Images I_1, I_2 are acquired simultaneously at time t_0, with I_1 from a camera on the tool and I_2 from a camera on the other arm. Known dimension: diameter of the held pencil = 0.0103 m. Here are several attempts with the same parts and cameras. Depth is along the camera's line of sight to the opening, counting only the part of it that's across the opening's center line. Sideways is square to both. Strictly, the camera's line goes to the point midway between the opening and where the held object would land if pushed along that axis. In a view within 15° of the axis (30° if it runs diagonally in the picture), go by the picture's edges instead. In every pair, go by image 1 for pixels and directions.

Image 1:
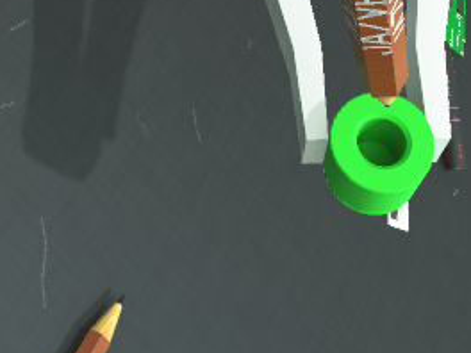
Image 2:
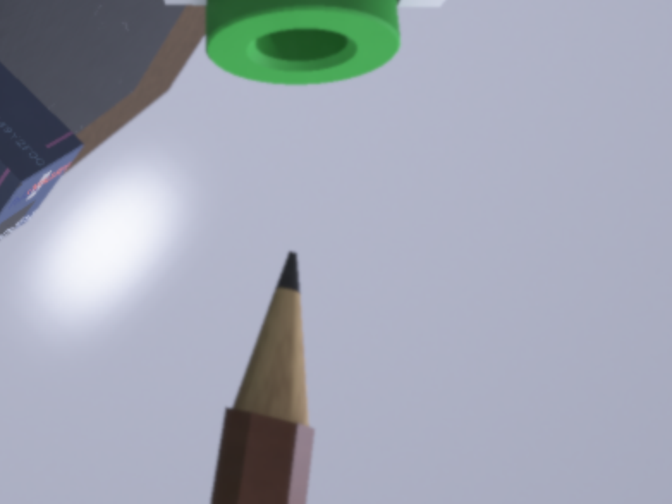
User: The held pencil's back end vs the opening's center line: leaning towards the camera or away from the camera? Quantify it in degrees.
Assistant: 5 degrees towards
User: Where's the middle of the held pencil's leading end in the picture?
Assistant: (387, 105)
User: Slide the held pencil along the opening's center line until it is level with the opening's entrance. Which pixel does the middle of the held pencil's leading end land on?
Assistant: (373, 140)

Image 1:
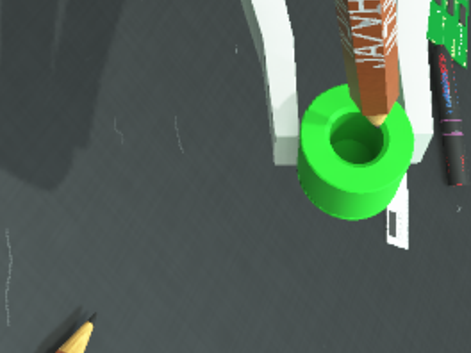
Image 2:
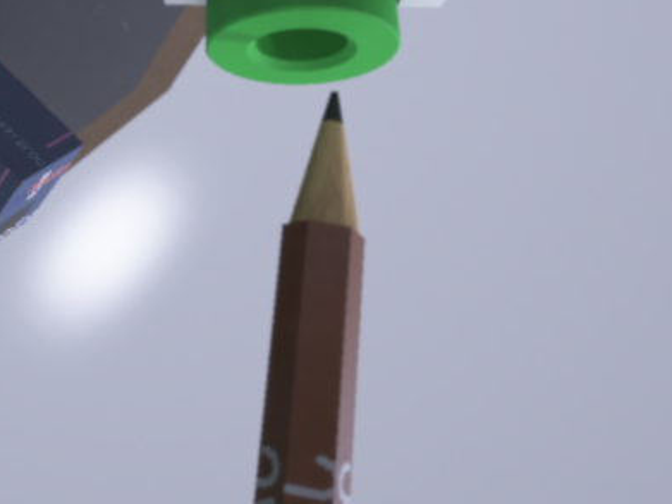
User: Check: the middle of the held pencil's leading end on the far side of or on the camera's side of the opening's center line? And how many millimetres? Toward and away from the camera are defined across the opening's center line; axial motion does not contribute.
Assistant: 1.7 mm to the far side
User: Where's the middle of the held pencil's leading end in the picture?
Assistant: (377, 126)
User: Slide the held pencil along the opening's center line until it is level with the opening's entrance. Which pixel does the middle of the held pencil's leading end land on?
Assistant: (374, 134)

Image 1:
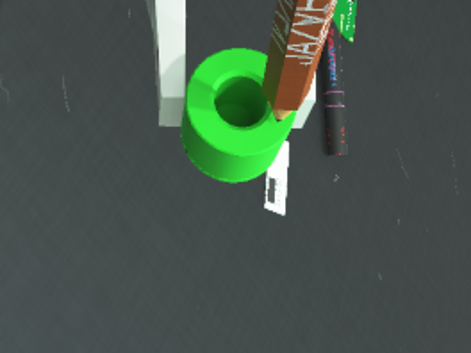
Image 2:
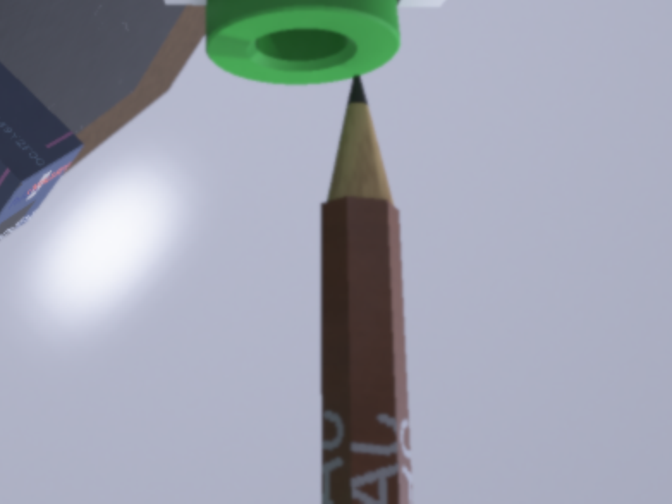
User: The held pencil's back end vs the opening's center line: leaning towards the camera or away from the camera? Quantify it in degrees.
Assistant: 0 degrees
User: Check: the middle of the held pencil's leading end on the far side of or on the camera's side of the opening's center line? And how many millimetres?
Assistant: 1.8 mm to the camera's side
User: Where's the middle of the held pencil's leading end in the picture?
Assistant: (278, 119)
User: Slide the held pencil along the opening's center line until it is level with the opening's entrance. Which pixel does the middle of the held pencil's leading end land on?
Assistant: (277, 121)

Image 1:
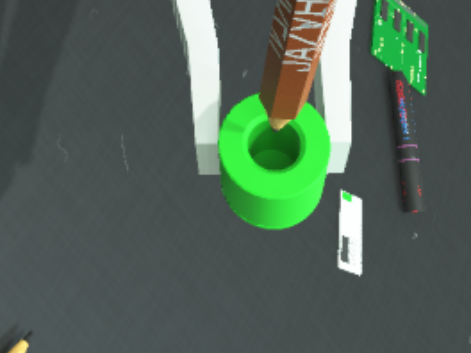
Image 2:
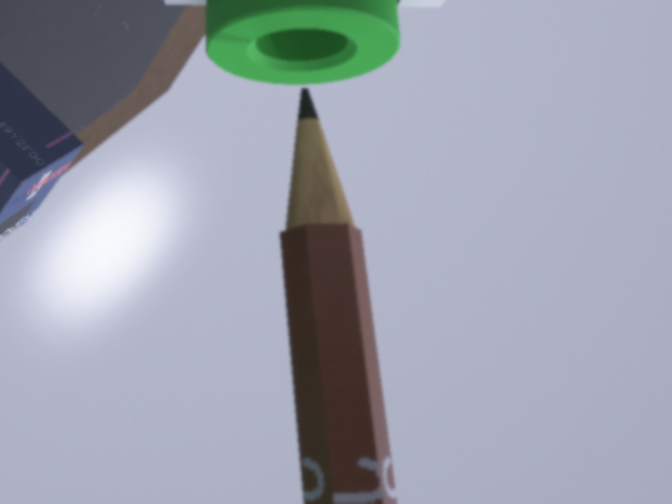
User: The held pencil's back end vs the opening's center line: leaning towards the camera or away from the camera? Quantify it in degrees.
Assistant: 1 degree towards
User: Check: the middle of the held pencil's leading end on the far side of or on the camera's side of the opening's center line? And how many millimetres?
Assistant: 0.8 mm to the far side
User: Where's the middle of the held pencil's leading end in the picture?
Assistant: (274, 130)
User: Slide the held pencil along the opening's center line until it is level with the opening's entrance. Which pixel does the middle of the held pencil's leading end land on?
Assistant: (274, 139)

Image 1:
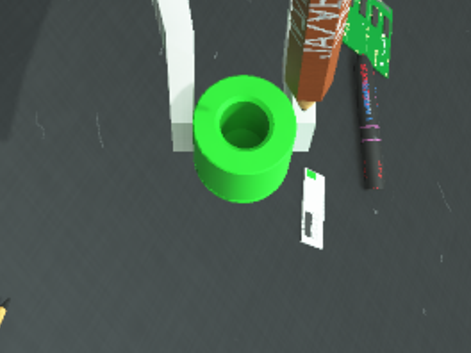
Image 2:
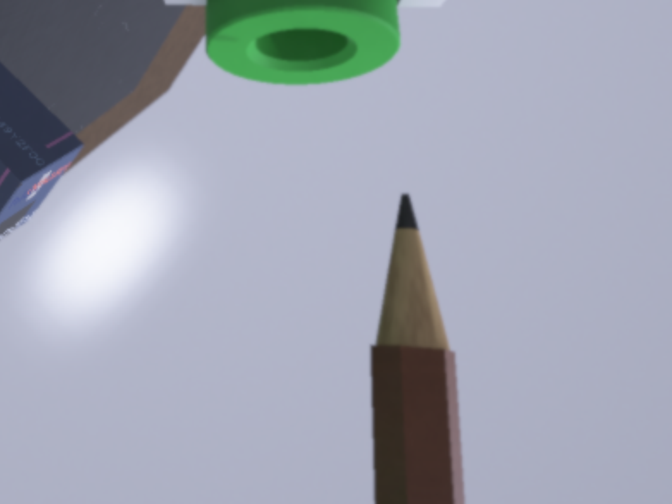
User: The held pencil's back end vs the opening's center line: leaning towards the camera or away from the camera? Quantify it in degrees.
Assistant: 3 degrees towards
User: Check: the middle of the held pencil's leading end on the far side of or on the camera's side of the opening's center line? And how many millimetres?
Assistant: 0.9 mm to the camera's side
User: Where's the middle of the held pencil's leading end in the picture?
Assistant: (303, 109)
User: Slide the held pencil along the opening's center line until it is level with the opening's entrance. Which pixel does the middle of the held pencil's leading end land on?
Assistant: (296, 136)
